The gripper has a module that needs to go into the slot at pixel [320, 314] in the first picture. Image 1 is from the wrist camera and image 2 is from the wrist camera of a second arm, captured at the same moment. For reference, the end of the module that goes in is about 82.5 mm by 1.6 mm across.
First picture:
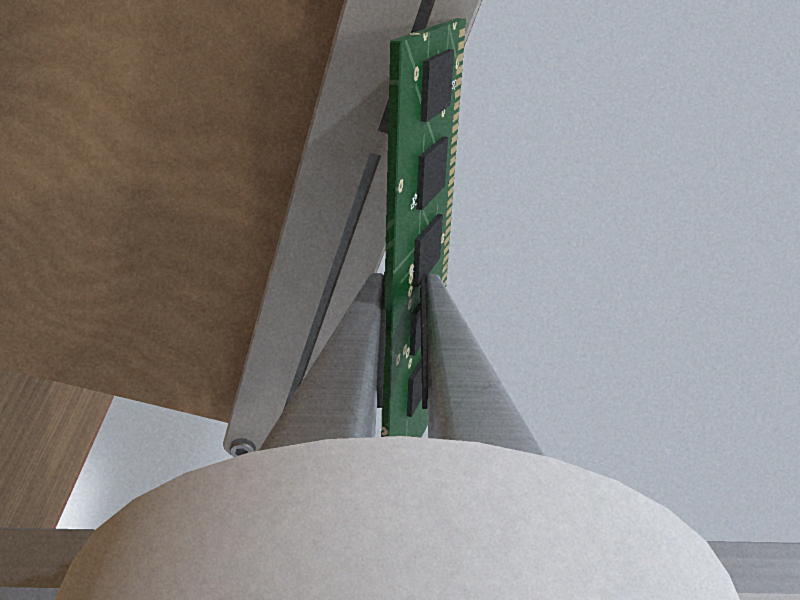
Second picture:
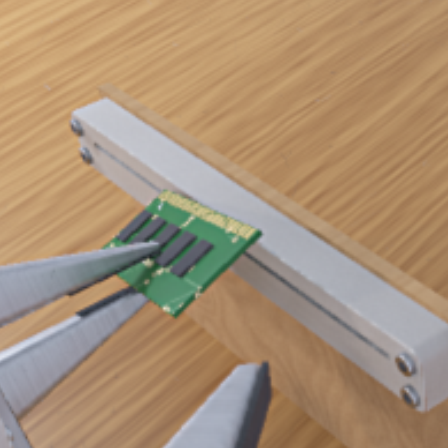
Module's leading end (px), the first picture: (446, 241)
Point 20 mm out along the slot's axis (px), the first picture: (309, 372)
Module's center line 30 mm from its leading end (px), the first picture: (392, 309)
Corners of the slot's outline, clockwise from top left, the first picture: (368, 158), (379, 161), (285, 430), (276, 428)
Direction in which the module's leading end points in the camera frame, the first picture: [0.34, -0.44, 0.83]
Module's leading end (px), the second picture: (209, 209)
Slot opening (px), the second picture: (301, 293)
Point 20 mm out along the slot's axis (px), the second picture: (243, 324)
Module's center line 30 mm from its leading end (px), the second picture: (135, 279)
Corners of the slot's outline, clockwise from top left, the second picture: (226, 237), (385, 351), (386, 358), (228, 243)
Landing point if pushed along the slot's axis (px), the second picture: (229, 199)
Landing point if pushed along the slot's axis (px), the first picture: (444, 224)
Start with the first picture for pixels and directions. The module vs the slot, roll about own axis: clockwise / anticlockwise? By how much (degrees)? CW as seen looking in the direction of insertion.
Anticlockwise, 18.4°
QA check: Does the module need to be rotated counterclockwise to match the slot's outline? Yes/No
No
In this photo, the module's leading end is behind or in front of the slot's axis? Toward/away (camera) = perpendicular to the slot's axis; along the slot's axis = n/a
In front
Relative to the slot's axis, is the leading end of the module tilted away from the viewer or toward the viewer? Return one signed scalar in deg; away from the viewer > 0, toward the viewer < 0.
5.7
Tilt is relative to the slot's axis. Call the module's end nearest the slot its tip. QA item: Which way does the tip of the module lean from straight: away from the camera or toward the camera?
The tip leans 5.7° away from the camera.
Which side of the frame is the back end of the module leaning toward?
Left
